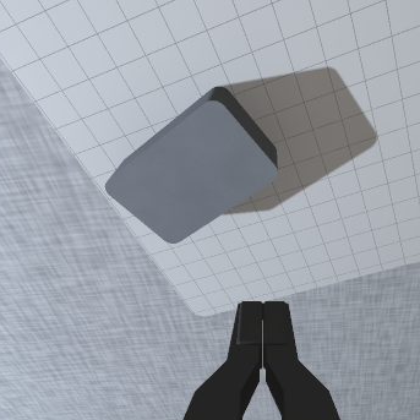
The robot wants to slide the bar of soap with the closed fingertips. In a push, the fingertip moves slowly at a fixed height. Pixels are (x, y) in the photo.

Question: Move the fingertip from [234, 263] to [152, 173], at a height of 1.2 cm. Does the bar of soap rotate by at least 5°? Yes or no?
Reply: Yes
